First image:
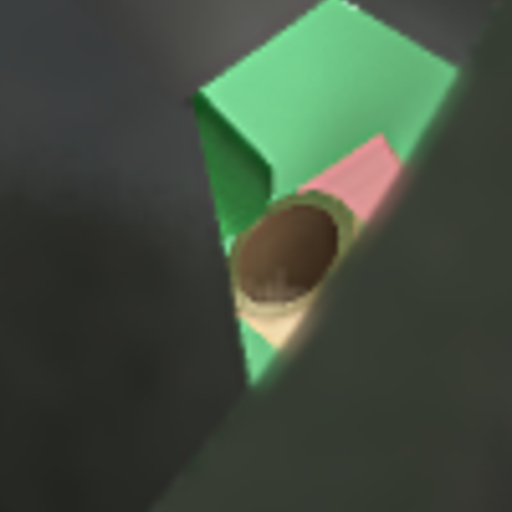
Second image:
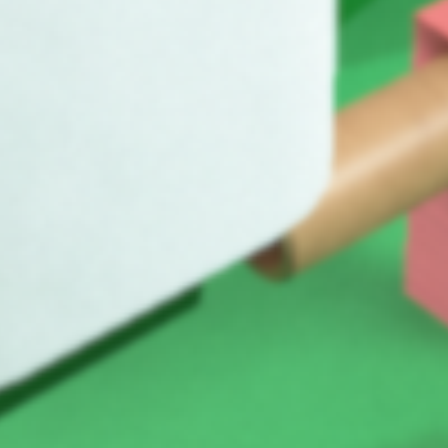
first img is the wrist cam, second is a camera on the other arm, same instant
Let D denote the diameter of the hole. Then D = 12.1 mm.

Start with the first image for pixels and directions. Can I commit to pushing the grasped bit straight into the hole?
Yes. It's lined up and straight, so slide it straight in.
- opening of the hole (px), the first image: (287, 254)
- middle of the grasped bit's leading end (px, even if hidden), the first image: (234, 200)
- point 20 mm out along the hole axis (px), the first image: (193, 162)
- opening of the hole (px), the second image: (253, 228)
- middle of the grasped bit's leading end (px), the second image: (182, 269)
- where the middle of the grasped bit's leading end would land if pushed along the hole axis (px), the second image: (253, 230)
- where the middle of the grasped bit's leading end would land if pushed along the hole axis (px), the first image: (286, 251)
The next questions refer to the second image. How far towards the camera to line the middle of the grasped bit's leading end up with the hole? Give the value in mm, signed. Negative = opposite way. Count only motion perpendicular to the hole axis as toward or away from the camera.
0.4
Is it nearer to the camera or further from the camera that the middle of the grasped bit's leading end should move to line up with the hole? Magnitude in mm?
nearer, 0.4 mm
